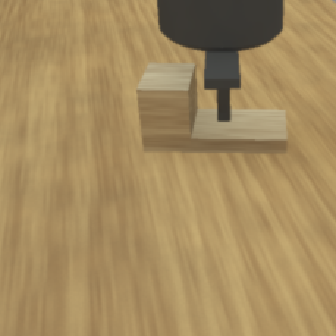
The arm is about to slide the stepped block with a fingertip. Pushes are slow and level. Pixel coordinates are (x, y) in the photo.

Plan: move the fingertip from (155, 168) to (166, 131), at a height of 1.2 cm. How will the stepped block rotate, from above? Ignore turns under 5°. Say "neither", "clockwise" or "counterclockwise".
clockwise
